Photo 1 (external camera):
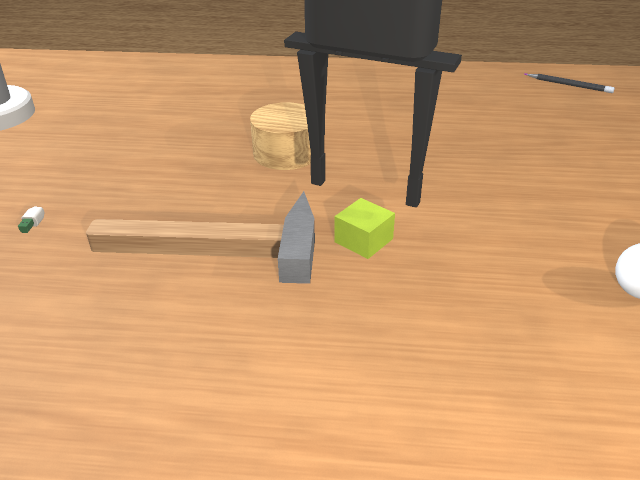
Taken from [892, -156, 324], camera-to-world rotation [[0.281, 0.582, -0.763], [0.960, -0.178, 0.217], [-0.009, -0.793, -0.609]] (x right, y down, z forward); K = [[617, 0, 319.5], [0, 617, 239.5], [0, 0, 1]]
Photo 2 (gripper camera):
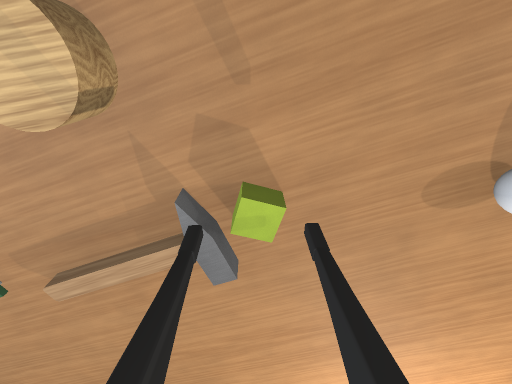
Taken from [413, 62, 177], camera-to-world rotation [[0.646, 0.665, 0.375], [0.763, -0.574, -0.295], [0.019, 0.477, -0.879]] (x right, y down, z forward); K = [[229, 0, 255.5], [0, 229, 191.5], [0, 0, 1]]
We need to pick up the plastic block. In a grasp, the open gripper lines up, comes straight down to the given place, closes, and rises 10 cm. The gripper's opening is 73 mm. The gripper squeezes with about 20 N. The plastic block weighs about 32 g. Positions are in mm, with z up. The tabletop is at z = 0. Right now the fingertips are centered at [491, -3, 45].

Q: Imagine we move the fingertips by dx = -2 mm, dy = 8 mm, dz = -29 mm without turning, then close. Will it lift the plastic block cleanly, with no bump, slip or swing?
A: Yes.
